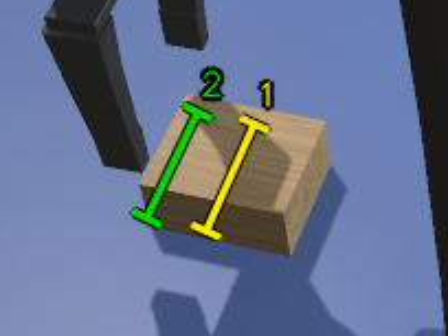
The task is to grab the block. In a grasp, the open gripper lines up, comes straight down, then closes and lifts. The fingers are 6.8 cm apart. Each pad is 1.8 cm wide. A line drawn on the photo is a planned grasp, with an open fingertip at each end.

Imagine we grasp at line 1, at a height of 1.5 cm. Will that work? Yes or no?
Yes
